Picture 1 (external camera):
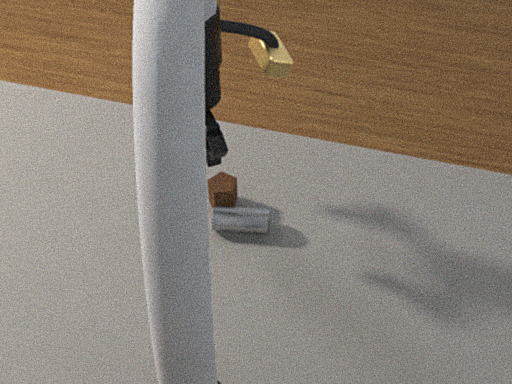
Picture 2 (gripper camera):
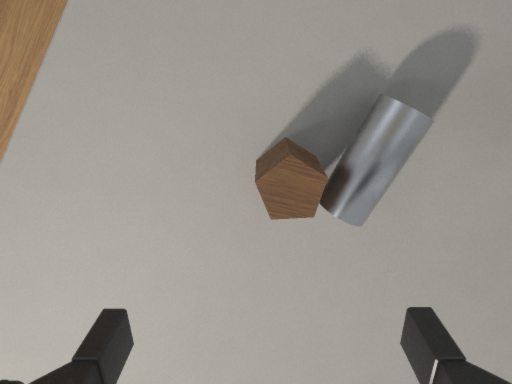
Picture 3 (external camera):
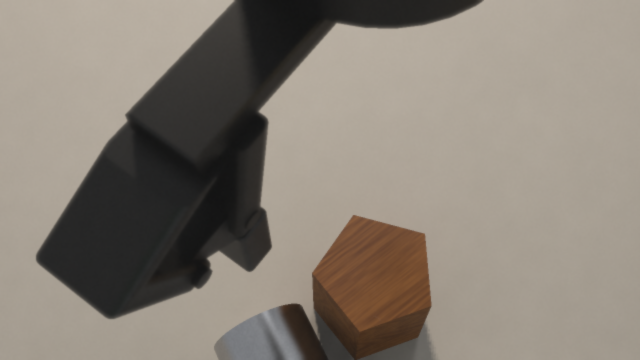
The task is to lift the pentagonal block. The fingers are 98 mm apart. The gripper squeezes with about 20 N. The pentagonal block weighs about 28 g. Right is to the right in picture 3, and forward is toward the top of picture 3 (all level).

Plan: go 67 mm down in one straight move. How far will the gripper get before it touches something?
All the way
